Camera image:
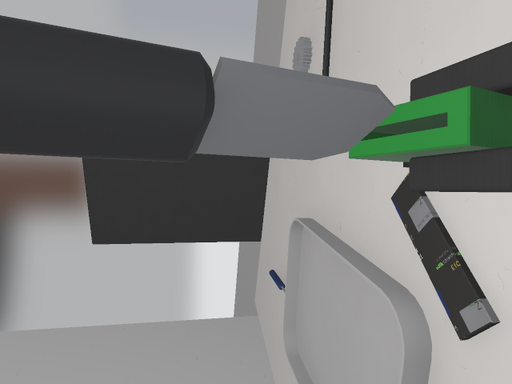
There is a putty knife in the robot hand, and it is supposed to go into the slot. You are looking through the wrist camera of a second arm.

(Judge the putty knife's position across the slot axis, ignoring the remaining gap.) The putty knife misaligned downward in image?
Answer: Yes
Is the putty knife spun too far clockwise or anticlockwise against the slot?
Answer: anticlockwise
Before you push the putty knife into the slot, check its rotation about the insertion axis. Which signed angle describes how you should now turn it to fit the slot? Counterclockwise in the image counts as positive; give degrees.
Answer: -26°
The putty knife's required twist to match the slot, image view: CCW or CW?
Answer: CW
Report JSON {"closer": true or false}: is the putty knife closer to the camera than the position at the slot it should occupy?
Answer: {"closer": true}
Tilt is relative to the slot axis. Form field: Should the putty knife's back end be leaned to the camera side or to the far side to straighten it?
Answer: The back end should be leaned 4° to the camera side.
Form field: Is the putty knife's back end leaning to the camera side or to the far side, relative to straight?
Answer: The back end leans 4° to the far side.
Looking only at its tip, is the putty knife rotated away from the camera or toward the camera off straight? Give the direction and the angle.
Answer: Toward the camera, 4°
